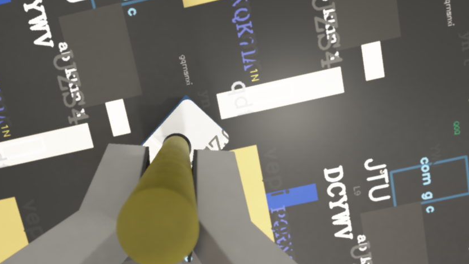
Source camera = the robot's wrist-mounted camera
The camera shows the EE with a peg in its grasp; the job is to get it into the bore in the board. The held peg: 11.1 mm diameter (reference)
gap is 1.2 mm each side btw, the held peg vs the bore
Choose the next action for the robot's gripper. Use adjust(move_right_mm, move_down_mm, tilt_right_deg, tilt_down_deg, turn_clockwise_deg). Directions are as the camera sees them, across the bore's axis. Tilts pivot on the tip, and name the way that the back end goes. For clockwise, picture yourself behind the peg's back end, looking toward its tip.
adjust(0.2, 0.4, 0, 0, 0)
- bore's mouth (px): (176, 147)
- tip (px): (175, 148)
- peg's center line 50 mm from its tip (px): (170, 172)
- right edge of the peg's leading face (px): (188, 148)
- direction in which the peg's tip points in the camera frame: [0.01, -0.13, 0.99]
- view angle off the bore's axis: 6.9°
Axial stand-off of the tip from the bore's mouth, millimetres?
Can't tell exactly when looking along the axis: about 0 to 12 mm. A look from the side would help.
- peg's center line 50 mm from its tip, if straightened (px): (169, 172)
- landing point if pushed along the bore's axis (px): (176, 147)
